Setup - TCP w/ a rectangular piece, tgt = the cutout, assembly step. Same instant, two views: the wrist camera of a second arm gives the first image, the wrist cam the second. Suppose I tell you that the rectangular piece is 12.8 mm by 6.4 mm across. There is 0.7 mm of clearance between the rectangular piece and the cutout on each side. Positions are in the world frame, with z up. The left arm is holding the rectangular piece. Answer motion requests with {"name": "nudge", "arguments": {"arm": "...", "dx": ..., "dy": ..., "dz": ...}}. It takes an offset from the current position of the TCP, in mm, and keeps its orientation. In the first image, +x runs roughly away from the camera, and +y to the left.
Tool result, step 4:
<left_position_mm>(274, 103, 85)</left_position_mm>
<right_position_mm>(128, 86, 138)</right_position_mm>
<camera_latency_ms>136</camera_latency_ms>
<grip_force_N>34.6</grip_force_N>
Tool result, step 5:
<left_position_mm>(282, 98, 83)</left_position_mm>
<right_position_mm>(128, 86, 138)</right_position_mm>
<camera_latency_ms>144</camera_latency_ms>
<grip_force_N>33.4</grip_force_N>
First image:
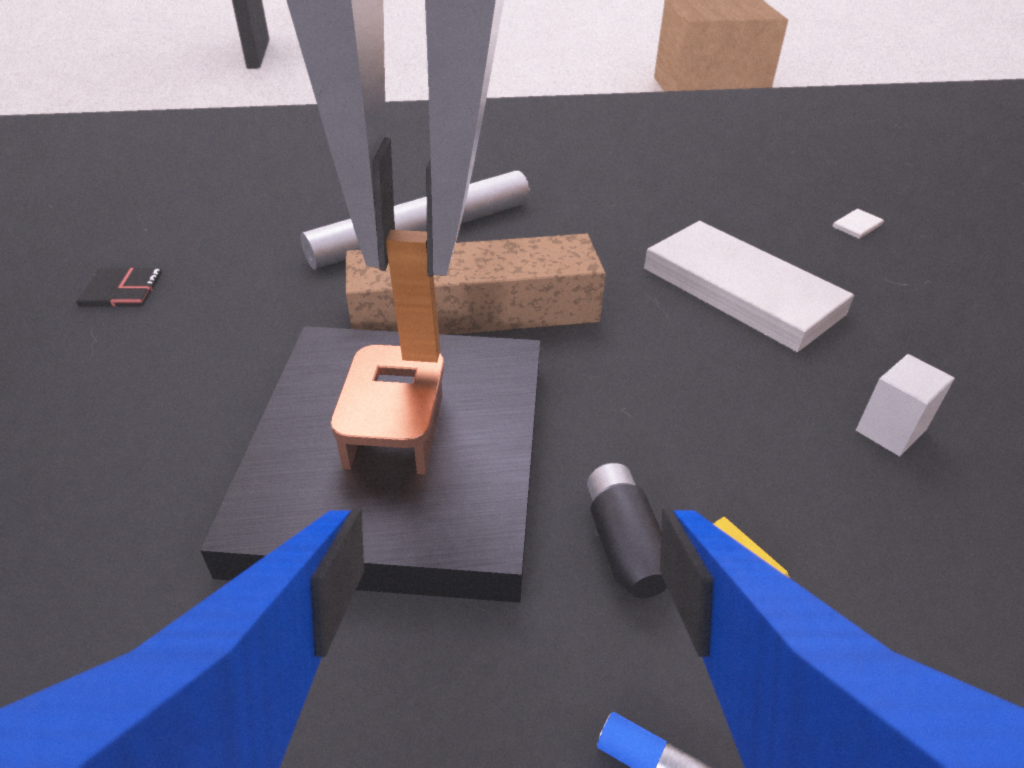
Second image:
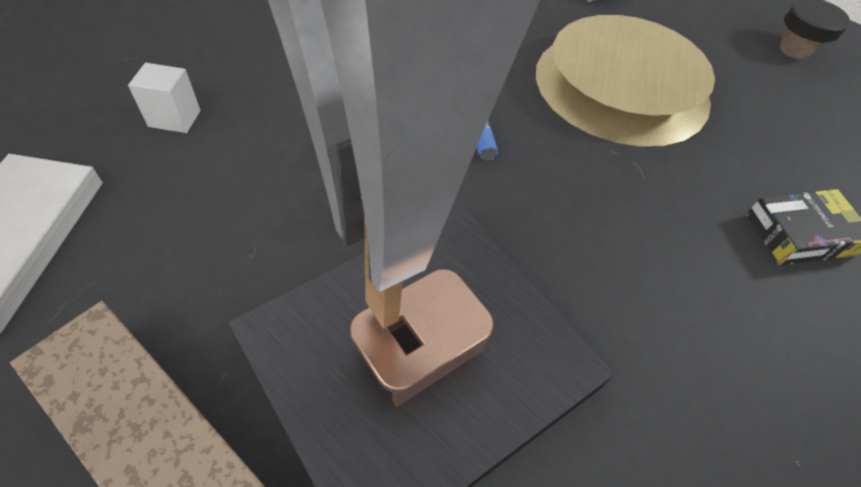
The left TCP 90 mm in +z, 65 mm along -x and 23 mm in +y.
{"name": "nudge", "arguments": {"arm": "left", "dx": -65, "dy": 23, "dz": 90}}

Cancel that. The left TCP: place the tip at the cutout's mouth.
{"name": "nudge", "arguments": {"arm": "left", "dx": -2, "dy": 10, "dz": -6}}
